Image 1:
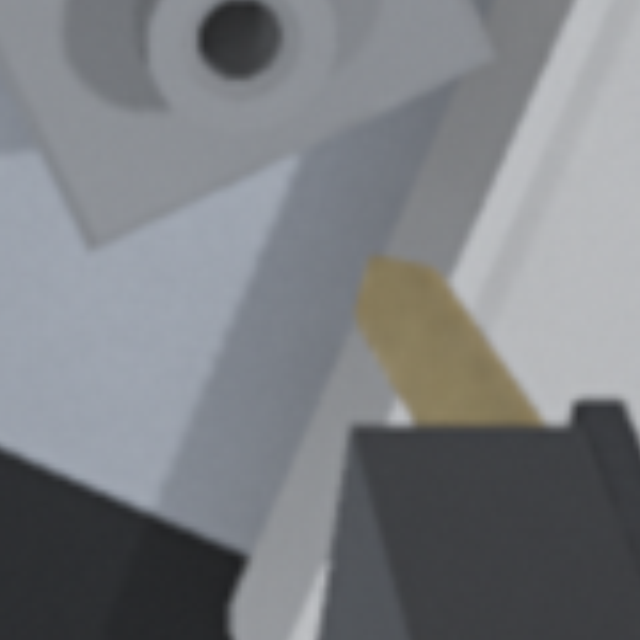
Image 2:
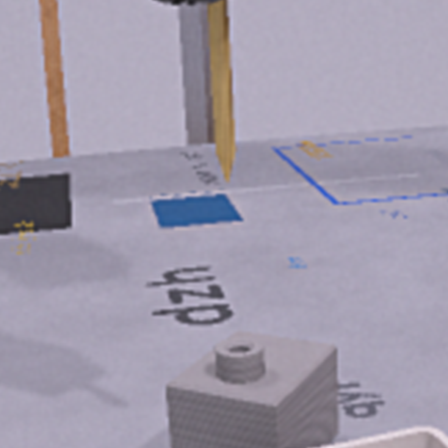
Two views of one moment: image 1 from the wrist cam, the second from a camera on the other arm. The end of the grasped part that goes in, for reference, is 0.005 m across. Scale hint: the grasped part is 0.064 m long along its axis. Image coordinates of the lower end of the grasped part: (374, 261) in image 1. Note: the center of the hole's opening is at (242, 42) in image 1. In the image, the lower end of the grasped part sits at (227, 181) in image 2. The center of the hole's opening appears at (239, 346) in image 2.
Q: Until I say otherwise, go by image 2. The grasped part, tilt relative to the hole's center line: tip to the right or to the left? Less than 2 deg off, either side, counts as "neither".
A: neither
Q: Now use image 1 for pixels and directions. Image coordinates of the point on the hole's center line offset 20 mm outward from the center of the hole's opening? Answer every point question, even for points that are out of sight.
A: (293, 121)
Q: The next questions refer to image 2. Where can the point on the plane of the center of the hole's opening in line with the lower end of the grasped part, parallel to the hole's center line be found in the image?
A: (236, 347)
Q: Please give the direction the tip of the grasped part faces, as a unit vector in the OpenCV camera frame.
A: [0.05, 0.96, 0.28]
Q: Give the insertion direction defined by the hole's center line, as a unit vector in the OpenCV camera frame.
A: [0.05, 0.96, 0.28]
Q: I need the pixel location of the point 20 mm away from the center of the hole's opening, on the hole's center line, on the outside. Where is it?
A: (235, 273)
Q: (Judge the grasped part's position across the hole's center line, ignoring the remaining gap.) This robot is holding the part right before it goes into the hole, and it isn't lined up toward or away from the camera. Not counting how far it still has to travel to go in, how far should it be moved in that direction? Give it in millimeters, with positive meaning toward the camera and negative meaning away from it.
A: -0.6 mm
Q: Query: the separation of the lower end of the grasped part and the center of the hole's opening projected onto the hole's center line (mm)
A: 44.2
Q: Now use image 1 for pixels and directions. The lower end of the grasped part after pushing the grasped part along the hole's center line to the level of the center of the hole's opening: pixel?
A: (243, 55)
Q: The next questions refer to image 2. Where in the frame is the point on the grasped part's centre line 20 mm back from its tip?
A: (222, 100)
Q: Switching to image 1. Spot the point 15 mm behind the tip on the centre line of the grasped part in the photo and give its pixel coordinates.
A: (438, 360)
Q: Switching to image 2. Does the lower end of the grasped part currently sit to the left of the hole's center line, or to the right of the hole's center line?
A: Left
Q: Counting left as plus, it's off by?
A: 0.7 mm
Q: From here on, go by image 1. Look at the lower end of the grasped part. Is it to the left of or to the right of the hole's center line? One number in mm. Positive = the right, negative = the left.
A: +0.1
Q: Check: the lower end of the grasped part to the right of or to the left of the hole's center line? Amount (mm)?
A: 0.1 mm right
